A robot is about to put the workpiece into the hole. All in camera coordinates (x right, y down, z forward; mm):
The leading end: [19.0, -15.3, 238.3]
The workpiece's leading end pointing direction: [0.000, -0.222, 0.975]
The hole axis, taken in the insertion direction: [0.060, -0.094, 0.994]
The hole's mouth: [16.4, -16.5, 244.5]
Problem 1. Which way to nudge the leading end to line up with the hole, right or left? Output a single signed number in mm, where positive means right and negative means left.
-3.0
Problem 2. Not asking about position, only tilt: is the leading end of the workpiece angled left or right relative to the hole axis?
left
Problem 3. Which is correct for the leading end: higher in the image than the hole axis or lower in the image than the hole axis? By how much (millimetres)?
lower, 0.6 mm
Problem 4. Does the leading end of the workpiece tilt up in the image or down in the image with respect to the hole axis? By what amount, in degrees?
up, 7.4 deg
